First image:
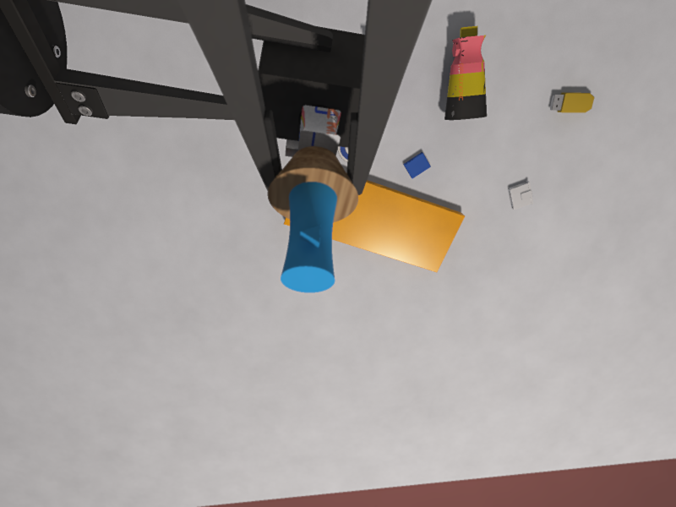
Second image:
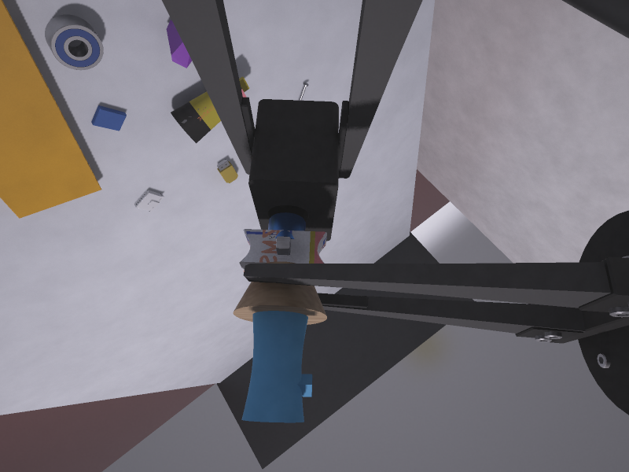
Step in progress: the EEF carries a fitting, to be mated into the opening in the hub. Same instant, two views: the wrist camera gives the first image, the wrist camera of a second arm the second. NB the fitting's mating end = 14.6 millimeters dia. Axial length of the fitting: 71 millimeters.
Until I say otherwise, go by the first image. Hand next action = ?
It's lined up and straight, so push it straight in.
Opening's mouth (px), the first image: [318, 120]
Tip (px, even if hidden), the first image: [317, 125]
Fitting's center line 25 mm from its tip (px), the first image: [314, 171]
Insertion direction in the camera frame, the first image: [0.01, -0.87, 0.50]
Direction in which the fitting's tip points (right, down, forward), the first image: [0.02, -0.87, 0.50]
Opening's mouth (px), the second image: [288, 215]
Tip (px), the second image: [287, 220]
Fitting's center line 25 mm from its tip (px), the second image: [283, 280]
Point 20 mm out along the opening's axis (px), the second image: [285, 261]
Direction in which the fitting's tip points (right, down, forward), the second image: [0.03, -0.91, 0.41]
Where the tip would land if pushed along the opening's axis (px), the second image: [287, 215]
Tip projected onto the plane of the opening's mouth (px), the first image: [318, 121]
